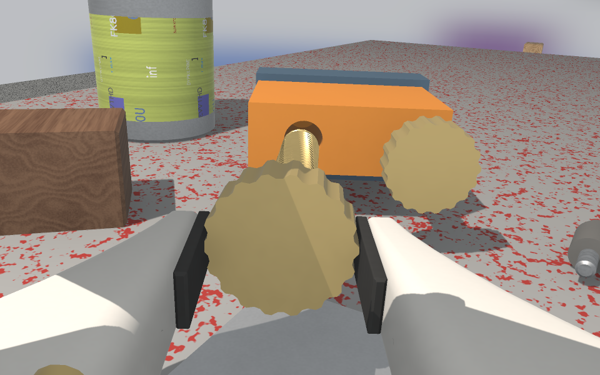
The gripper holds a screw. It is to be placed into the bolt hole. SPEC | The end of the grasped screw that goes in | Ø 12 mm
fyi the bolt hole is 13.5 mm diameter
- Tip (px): (300, 146)
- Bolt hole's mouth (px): (303, 139)
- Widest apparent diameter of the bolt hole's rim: 39 px
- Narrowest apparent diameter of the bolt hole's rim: 37 px
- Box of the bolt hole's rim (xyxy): [284, 120, 322, 158]
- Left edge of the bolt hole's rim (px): (284, 140)
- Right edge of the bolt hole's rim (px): (322, 139)
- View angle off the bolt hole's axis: 15.7 deg
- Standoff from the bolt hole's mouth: 16.0 mm
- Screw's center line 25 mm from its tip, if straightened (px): (300, 173)
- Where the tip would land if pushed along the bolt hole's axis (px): (300, 133)
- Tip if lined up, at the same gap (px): (303, 153)
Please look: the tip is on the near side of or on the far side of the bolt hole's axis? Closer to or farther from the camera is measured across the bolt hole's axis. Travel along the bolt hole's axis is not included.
Near side
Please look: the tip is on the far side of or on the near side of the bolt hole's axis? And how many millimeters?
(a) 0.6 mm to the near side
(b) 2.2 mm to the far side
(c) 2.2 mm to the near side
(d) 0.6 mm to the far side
c
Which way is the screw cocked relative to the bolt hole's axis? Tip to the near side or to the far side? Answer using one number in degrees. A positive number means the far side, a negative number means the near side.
1.3
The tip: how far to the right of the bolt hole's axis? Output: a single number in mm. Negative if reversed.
-1.0
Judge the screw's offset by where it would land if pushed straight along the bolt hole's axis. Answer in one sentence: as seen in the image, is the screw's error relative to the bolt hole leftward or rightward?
Its error is leftward.
